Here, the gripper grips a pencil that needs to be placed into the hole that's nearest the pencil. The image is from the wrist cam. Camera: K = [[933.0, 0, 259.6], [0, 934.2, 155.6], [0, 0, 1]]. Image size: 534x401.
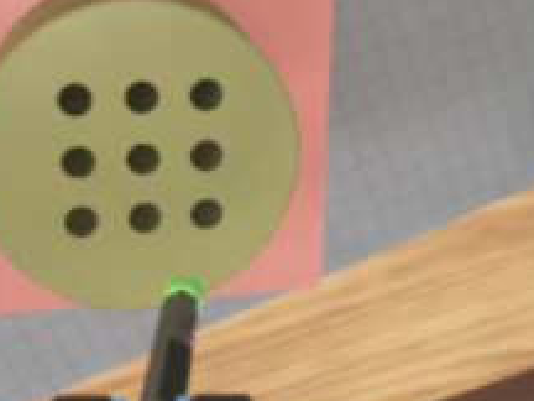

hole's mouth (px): x=145, y=218
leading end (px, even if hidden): x=184, y=290
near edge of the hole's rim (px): x=141, y=203
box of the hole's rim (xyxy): [128, 202, 161, 233]
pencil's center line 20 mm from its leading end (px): x=177, y=324
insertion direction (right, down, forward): [-0.20, -0.33, 0.92]
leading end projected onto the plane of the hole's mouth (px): x=163, y=213
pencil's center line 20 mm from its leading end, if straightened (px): x=196, y=337

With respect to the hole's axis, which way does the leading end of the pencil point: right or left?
right

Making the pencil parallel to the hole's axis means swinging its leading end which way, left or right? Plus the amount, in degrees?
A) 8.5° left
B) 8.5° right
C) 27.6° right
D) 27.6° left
A

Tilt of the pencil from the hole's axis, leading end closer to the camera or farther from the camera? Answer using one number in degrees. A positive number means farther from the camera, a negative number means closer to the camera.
+10.4

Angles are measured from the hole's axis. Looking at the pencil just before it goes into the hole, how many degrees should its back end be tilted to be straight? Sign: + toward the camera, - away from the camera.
-10.4°
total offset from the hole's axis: 4.9 mm
